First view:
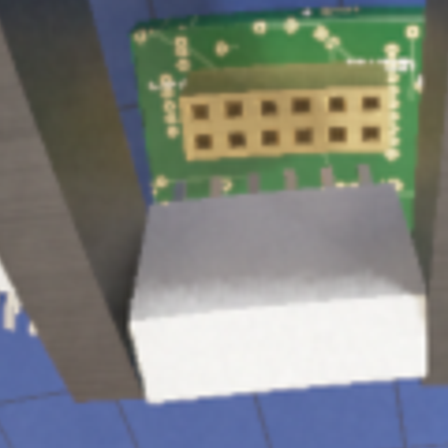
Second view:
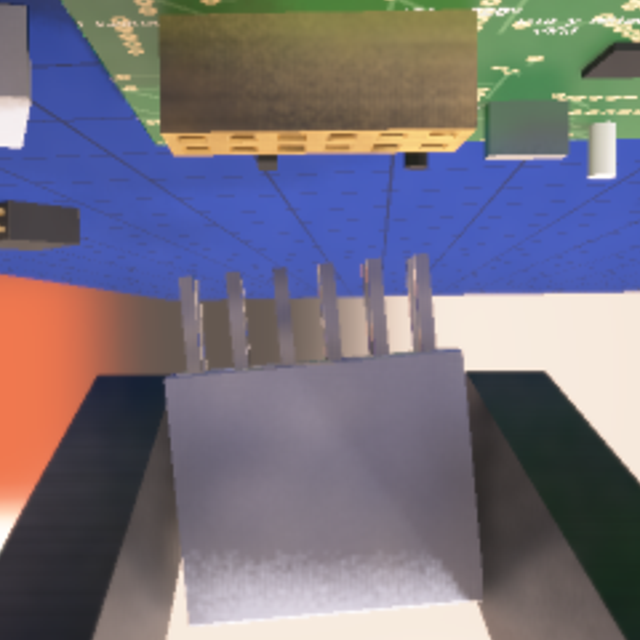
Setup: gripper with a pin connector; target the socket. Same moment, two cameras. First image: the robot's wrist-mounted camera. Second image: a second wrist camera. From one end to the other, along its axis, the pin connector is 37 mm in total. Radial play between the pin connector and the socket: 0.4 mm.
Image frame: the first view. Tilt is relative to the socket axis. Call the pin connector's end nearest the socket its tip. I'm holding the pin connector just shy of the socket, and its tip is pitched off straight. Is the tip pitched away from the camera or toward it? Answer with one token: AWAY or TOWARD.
AWAY
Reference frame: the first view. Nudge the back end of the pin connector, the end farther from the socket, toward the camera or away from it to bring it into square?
Away from it
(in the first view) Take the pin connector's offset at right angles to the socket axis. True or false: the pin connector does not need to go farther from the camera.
True
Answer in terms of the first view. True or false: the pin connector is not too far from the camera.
False
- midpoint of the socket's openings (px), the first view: (285, 122)
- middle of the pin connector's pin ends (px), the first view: (273, 192)
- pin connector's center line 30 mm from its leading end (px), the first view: (279, 311)
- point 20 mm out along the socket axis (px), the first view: (277, 183)
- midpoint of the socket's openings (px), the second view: (315, 143)
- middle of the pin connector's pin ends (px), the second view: (302, 268)
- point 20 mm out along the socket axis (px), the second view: (317, 335)
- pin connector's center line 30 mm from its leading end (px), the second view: (327, 534)
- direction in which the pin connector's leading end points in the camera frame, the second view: [-0.09, -1.00, -0.03]
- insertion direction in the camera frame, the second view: [-0.01, -1.00, -0.05]
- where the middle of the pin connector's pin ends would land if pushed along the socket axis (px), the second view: (301, 153)
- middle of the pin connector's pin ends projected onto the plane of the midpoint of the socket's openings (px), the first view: (278, 154)
